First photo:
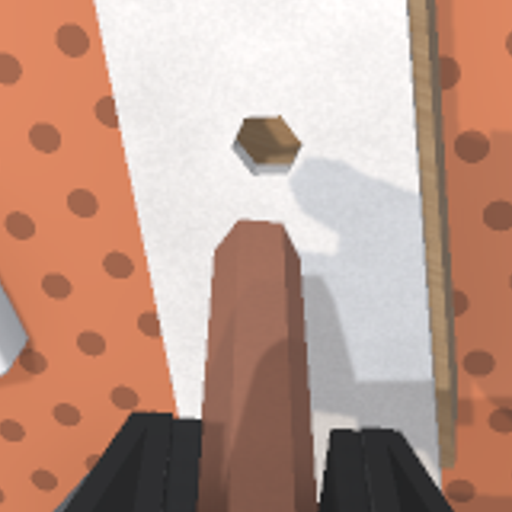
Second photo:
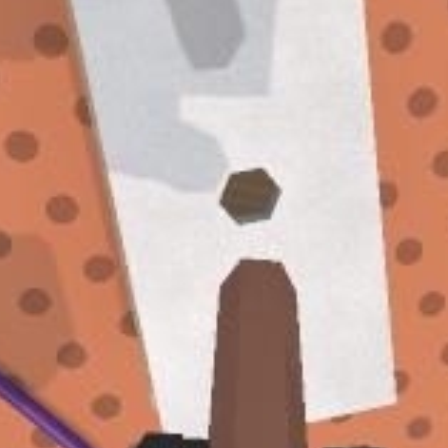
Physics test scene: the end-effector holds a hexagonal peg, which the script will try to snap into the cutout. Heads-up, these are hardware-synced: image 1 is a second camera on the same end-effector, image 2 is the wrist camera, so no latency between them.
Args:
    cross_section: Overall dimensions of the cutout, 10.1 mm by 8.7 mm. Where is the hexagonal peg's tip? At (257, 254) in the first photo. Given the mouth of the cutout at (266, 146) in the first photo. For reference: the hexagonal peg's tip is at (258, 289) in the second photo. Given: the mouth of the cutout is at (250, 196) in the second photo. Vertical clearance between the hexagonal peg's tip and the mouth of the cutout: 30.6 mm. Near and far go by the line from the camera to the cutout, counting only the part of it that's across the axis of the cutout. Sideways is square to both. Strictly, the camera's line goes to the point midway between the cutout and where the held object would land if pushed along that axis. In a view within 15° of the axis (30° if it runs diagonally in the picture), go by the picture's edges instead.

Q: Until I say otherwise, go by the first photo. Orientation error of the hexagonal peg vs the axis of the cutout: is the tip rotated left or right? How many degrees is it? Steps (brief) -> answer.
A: Tip at (257, 254)
30 mm back along its center line: (256, 414)
If it were straight, that would be at (196, 420)
The difference has a component of 53.2 px right
At about 11.22 px/mm, that's 53.2 / 11.22 = 4.7 mm
Its rear end leans asin(4.7 / 30) = 9° that way, so its tip points left
Answer: Left, 9°
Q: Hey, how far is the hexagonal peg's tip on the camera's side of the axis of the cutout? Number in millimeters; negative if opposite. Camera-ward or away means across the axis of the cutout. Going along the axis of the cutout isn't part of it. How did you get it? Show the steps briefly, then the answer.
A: The first photo: tip at (257, 254), cutout at (266, 146)
The second photo: tip at (258, 289), cutout at (250, 196)
Let g be the gap along the axis, d the offset away from the first photo's camera, and s the offset to the right in the first photo
s ≈ 3.8 mm
In the first photo it looks 11.6 mm out along the axis: 0.45 g + 0.89 d - 0.03 s = 11.6
In the second photo it looks 11.0 mm out along the axis: 0.39 g - 0.68 d - 0.63 s = 11.0
Solving: g = 30.4 mm, d = -2.2 mm
Answer: +2.2
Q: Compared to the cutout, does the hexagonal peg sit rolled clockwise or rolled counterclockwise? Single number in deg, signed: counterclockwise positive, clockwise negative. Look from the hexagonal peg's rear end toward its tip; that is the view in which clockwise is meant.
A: -13
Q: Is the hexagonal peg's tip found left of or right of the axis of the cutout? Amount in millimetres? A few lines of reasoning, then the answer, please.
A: Tip at (257, 254), cutout at (266, 146)
Gap along the axis ≈ 30.6 mm
Pushed straight in, it lands at (297, 143)
Its miss has a component of 27.8 px right
Scale that way ≈ 7.29 px/mm
Offset = 27.8 / 7.29 = 3.8 mm
Answer: Right, 3.8 mm
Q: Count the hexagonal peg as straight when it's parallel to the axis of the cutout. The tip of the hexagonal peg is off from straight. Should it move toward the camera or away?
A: toward
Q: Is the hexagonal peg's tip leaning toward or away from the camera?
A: It's leaning away from the camera.
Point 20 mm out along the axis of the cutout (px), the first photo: (238, 213)
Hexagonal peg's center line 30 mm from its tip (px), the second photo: (258, 432)
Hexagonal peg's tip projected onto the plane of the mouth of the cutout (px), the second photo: (222, 203)
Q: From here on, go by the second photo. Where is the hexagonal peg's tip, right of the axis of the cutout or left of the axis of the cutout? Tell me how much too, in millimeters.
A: Left, 4.3 mm
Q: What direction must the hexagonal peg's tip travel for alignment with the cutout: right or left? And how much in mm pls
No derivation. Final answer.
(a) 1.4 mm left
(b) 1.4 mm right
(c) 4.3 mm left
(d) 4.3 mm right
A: d
